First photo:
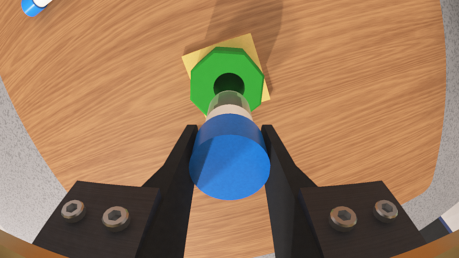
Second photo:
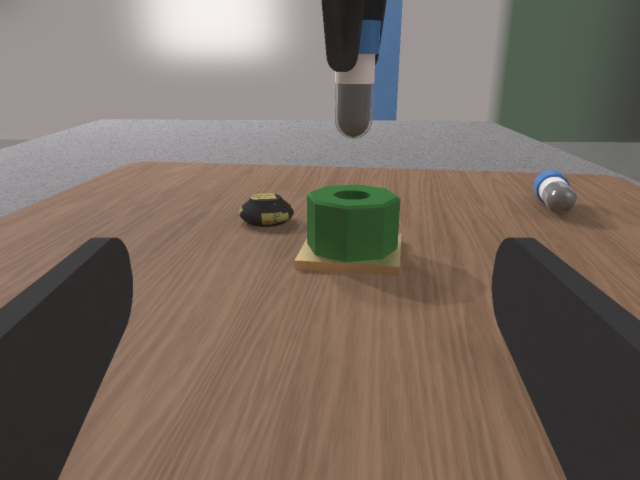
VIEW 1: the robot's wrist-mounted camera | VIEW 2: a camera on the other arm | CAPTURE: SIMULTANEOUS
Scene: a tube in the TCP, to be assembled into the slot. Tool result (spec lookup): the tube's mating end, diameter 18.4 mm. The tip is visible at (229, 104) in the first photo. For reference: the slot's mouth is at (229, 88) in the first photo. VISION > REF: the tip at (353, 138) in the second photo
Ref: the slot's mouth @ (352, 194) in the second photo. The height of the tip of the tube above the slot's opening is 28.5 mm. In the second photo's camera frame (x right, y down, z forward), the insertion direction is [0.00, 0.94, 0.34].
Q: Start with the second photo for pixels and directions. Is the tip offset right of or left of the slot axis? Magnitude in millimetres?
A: 0 mm

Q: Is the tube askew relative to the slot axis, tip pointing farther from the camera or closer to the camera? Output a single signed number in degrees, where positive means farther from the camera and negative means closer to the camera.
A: 0
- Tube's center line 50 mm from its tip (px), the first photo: (229, 165)
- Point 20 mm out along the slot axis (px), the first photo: (229, 98)
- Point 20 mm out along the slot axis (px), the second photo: (353, 155)
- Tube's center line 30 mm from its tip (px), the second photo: (354, 73)
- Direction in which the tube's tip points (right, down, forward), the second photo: [0.00, 0.94, 0.35]
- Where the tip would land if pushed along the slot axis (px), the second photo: (351, 194)
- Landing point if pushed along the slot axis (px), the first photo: (229, 88)
